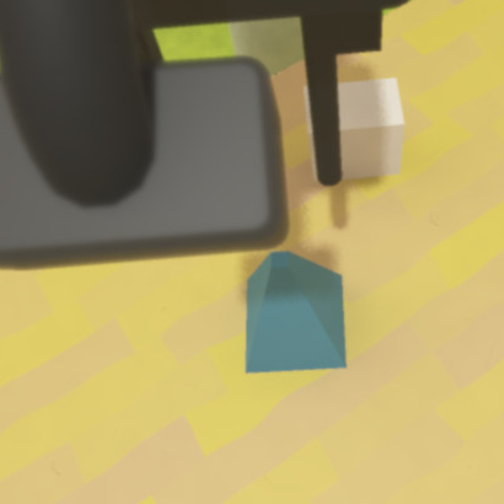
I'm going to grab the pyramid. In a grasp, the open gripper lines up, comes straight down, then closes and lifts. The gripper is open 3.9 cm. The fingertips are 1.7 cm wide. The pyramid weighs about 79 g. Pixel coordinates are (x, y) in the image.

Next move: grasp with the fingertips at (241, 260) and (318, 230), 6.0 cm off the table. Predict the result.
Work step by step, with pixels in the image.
Way in: clear.
The fingers overlap it by 1.0 cm from their tips.
They only catch its edge, so the first finger pushes it aside.
Answer: A finger catches its edge, and pushes it aside.
